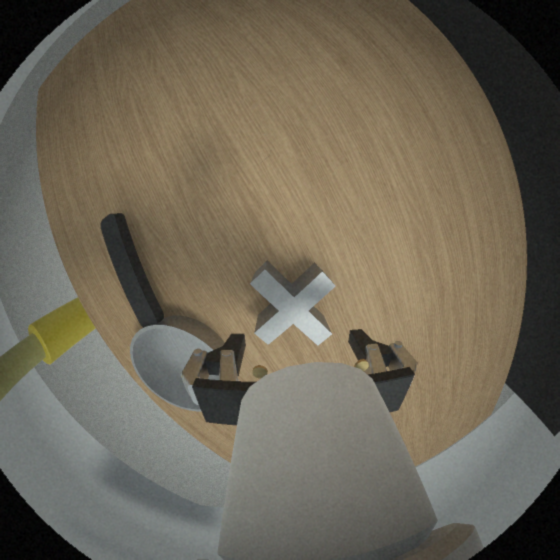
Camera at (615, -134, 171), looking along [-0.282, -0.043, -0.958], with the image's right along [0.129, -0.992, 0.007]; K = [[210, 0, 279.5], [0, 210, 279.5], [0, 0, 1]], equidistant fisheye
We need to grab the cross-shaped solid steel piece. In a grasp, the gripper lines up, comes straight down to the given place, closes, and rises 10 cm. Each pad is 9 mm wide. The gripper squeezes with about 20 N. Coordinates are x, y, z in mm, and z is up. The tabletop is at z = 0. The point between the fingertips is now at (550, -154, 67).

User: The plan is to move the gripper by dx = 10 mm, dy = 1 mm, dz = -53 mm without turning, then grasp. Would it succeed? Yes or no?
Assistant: Yes

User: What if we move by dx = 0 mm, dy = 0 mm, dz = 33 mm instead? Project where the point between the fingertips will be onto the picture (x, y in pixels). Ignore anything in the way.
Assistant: (303, 378)

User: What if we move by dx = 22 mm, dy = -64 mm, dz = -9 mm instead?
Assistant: (395, 308)

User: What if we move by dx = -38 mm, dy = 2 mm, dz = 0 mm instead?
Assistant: (285, 384)
